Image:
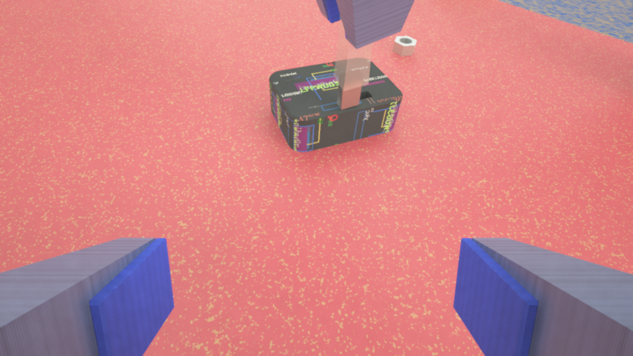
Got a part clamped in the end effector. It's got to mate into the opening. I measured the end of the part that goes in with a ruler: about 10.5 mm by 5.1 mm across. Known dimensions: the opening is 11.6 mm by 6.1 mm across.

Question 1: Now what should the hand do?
Tilt the part's top 10° further from the camera, pivoting on its tip. Shift the part 6.1 mm to the right and 12.0 mm further from the camera. Then push it straight in.
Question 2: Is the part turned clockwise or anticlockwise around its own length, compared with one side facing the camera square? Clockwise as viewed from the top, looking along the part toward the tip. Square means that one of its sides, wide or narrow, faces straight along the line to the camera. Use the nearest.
anticlockwise
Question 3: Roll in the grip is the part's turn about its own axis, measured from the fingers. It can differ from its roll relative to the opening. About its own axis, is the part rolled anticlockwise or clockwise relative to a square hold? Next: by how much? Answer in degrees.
0°
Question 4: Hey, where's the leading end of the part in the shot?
(348, 104)
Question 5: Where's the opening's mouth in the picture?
(361, 95)
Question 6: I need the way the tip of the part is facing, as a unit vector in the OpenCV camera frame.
[0.00, 0.53, 0.85]
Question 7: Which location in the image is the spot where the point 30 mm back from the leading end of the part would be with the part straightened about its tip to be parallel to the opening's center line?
(355, 48)
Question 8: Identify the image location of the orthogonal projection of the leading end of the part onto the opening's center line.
(361, 92)
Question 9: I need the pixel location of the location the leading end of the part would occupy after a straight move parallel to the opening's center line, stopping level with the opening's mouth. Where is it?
(347, 107)
